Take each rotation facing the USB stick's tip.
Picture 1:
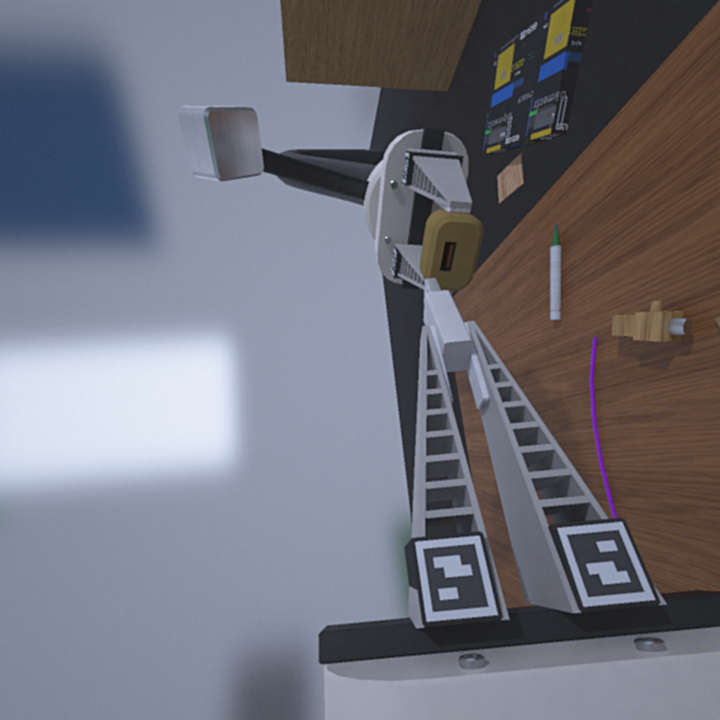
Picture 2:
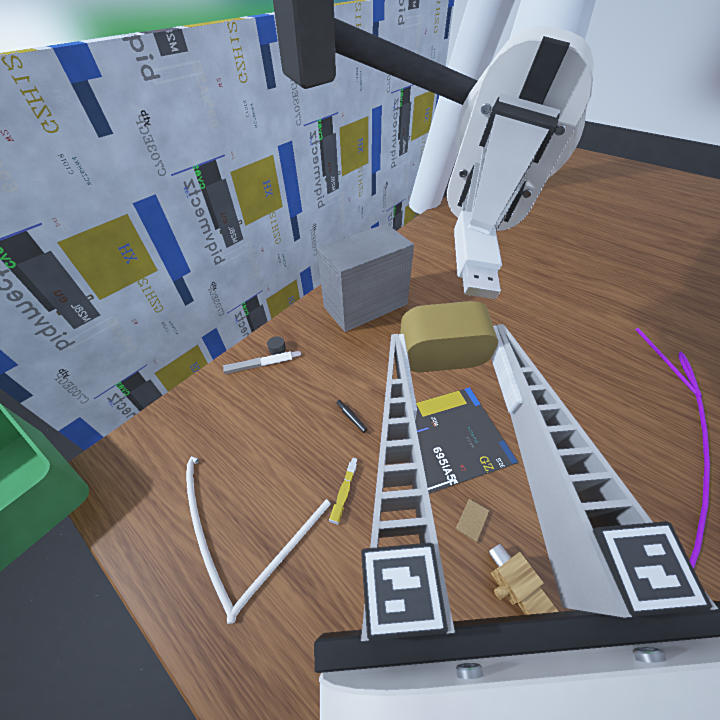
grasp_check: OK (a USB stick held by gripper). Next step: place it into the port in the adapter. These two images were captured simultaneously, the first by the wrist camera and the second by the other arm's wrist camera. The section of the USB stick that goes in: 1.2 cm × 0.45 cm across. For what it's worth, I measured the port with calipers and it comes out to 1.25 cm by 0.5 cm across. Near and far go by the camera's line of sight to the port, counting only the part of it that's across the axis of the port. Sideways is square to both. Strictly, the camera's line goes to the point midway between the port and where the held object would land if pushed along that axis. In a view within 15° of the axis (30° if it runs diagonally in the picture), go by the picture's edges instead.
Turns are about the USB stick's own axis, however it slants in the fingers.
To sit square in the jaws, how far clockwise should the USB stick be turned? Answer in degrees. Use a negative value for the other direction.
0.0
